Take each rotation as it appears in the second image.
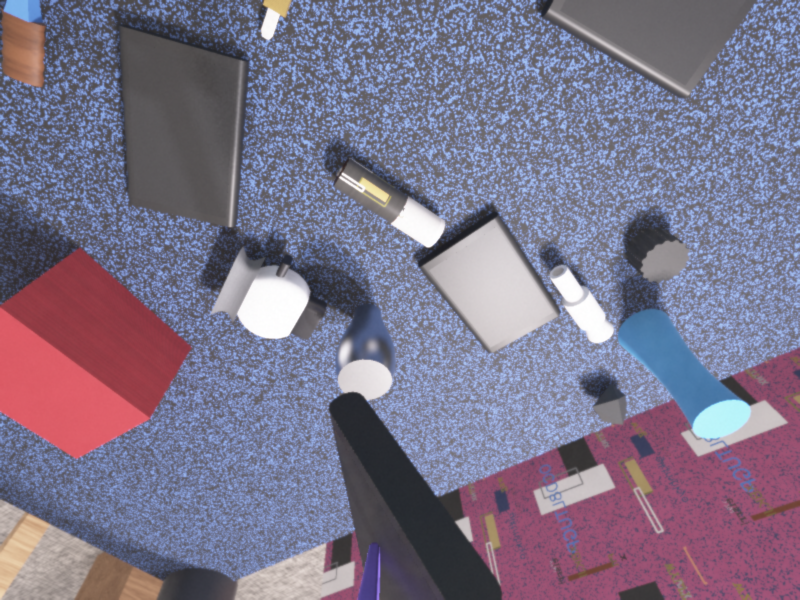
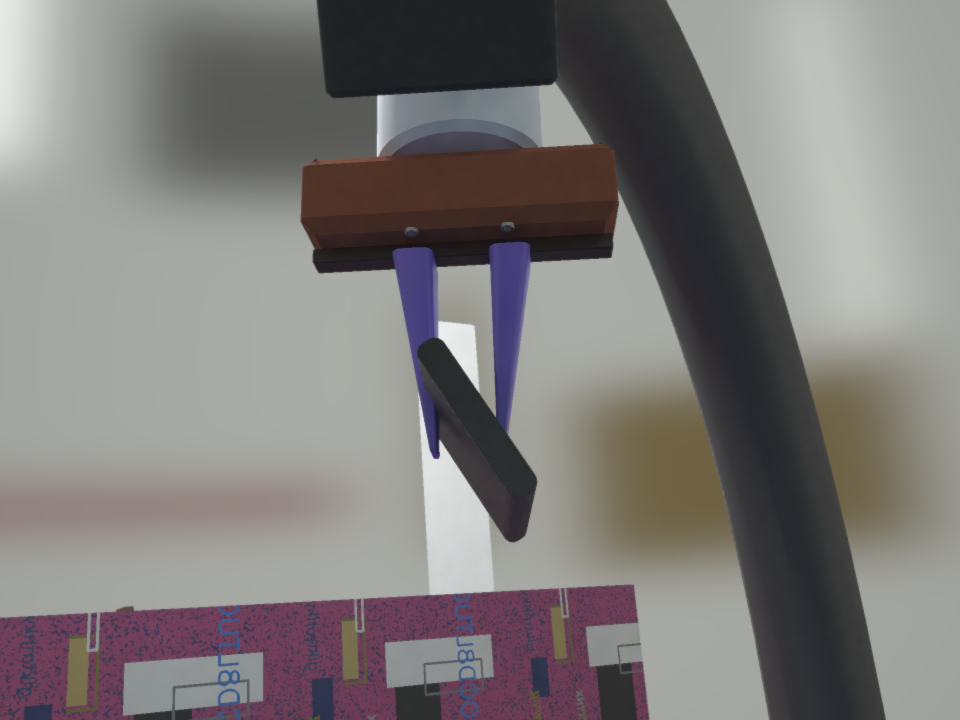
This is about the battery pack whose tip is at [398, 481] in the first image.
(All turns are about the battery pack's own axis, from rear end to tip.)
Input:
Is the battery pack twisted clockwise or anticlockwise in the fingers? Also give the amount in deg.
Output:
31 degrees anticlockwise
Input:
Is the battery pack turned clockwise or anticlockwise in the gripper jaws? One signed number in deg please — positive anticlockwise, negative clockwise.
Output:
31
